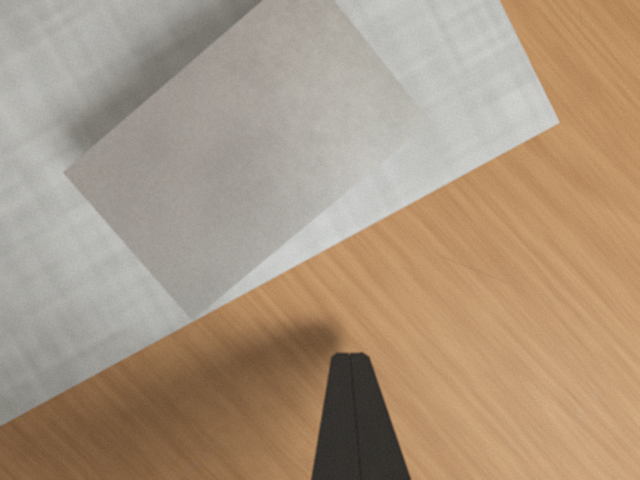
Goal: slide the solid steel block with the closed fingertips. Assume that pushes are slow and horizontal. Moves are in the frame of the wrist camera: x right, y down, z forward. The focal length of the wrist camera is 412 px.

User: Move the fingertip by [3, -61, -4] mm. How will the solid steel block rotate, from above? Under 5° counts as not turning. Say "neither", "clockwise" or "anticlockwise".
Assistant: anticlockwise
